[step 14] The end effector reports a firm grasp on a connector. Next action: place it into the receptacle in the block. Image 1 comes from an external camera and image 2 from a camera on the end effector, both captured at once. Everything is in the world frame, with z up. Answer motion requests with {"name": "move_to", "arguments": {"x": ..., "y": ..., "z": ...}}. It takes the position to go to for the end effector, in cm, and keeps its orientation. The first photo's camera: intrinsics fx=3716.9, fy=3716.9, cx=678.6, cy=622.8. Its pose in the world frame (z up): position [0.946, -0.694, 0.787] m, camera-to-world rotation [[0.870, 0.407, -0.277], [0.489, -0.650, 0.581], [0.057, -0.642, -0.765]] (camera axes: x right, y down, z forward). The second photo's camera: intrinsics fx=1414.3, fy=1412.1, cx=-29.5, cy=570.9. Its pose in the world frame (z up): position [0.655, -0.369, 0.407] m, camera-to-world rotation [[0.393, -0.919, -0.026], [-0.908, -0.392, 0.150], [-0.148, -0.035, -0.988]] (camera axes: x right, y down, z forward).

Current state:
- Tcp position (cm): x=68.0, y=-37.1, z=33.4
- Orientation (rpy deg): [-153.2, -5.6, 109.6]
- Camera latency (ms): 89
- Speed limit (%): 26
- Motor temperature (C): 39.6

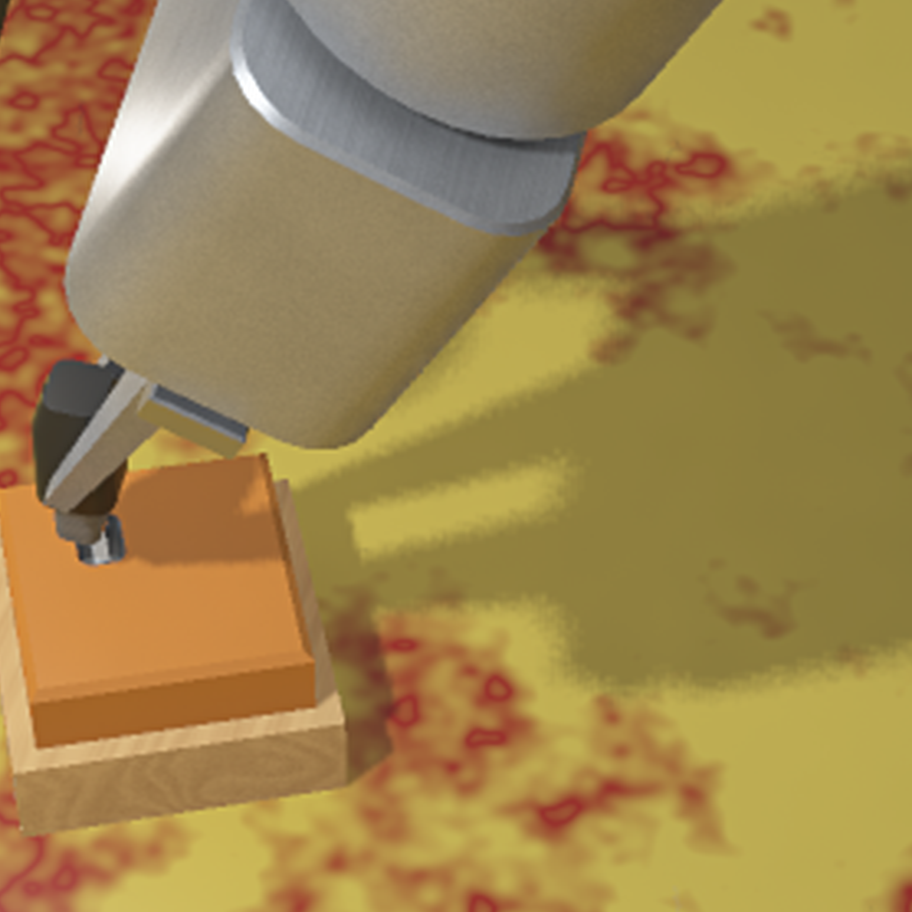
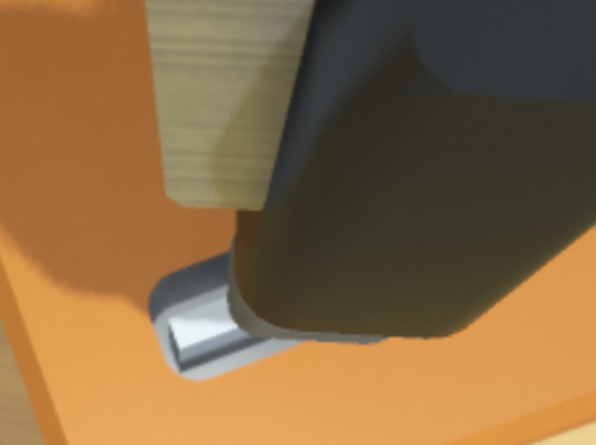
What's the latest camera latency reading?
89 ms
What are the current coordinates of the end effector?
x=68.0, y=-37.1, z=33.4
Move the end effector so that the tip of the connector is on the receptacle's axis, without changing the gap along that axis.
{"name": "move_to", "arguments": {"x": 67.9, "y": -36.6, "z": 33.4}}
